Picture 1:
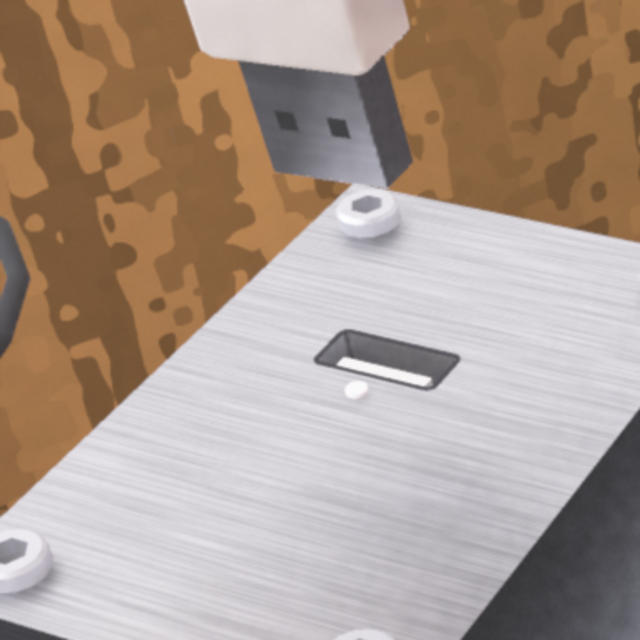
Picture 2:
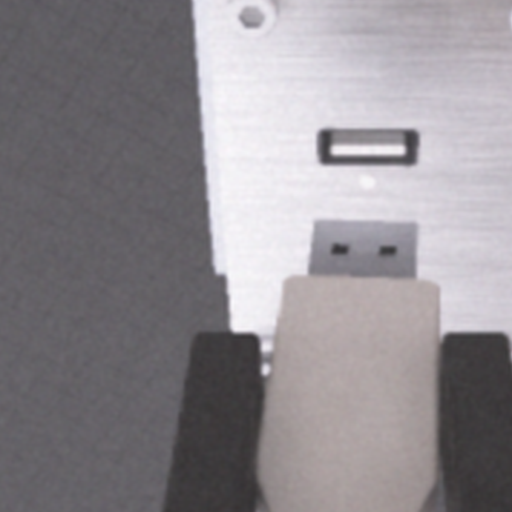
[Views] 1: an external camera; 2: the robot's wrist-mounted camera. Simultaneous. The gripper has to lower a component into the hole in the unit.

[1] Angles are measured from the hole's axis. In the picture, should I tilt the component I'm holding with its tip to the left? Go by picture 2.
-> Yes

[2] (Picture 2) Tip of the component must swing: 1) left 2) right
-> 1

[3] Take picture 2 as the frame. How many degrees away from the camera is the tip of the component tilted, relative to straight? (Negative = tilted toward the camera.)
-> -1.7°
